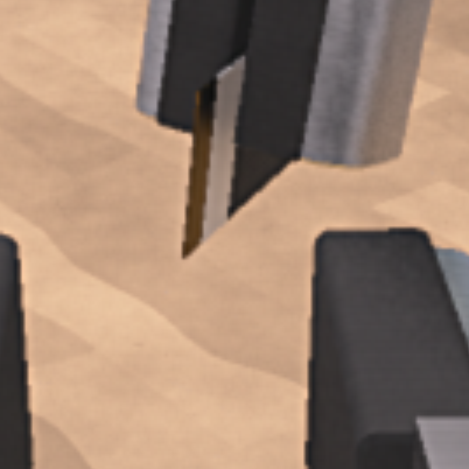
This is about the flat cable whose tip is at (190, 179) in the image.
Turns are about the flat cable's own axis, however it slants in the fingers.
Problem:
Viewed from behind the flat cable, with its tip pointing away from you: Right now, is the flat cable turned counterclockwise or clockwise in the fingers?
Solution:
counterclockwise
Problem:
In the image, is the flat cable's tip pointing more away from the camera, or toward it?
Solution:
toward
